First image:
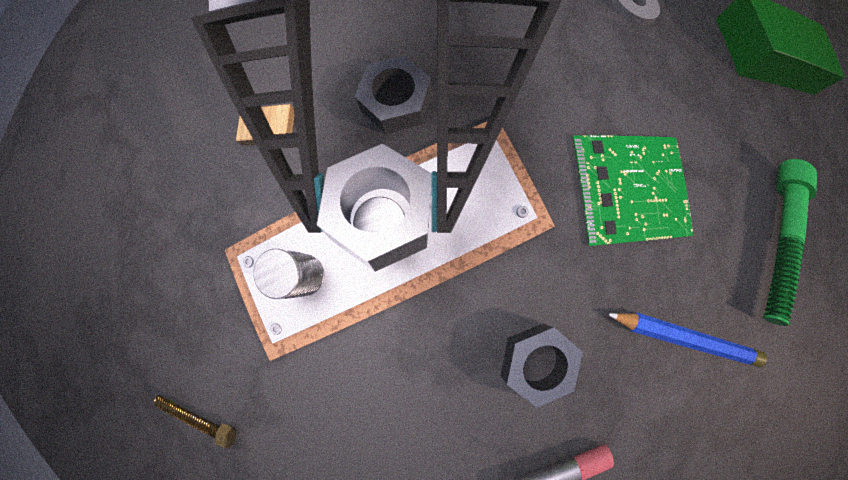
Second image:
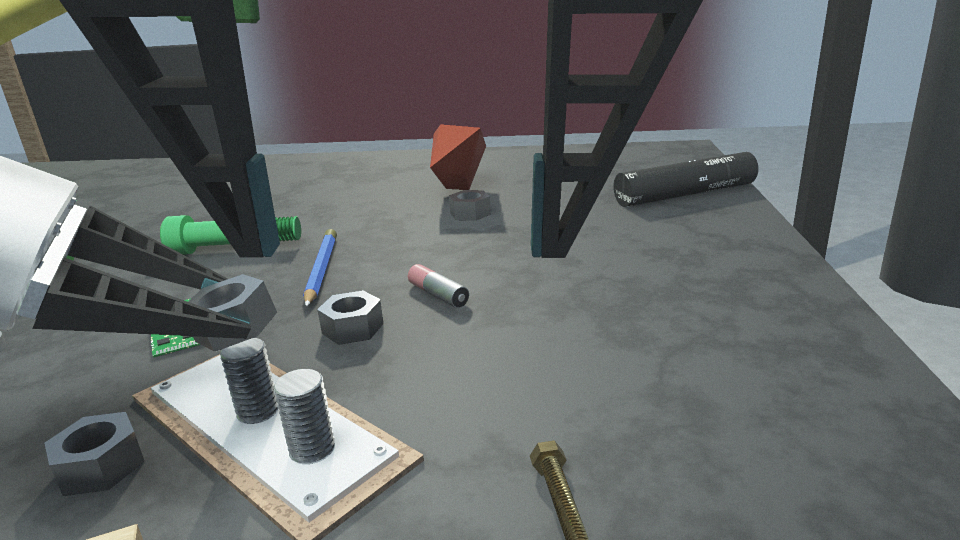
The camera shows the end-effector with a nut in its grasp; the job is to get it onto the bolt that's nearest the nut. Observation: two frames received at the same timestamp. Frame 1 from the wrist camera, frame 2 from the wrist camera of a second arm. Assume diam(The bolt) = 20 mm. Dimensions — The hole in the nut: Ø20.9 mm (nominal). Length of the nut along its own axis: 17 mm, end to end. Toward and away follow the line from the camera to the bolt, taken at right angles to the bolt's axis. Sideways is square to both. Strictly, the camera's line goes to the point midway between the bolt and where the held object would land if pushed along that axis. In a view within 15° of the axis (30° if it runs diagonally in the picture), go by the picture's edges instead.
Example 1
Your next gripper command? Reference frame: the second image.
Swing the nut's rear end 10° right, pivoting on its lower end. Move the nut 2.1 mm closer to the camera. Then push it straight on.
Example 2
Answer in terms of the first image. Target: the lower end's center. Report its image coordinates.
(381, 217)
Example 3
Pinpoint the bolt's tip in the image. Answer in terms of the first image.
(379, 222)
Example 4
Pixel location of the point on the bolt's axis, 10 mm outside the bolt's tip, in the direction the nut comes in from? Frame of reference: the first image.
(374, 217)
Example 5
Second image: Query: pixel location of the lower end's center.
(237, 327)
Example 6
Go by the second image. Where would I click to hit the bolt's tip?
(242, 347)
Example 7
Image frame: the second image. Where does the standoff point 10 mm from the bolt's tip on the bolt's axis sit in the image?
(237, 328)
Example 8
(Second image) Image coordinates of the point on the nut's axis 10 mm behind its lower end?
(228, 308)
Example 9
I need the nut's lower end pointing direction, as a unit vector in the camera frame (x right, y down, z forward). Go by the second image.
[0.22, 0.86, 0.45]
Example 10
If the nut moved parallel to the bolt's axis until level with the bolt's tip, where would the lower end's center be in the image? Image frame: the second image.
(241, 345)
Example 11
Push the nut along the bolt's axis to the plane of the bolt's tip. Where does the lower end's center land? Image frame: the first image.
(384, 222)
